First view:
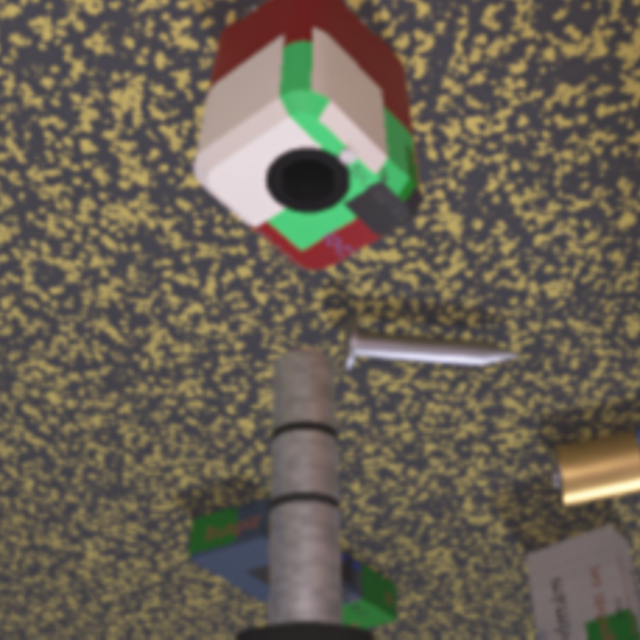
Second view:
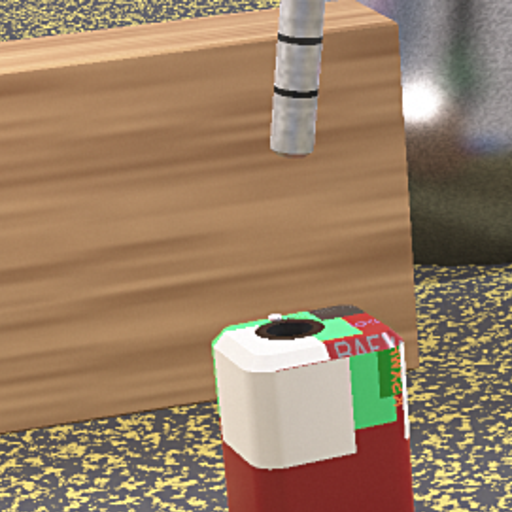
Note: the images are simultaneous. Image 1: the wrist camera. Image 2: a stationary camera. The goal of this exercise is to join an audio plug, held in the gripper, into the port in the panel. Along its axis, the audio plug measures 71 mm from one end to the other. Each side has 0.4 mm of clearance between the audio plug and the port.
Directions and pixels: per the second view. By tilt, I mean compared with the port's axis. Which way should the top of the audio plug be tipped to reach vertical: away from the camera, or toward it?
away

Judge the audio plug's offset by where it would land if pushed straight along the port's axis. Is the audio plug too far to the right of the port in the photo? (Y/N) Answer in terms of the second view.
Y

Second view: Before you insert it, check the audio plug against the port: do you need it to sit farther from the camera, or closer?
Farther

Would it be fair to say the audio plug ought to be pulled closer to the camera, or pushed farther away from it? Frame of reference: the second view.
pushed

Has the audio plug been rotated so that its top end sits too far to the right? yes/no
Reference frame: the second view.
yes
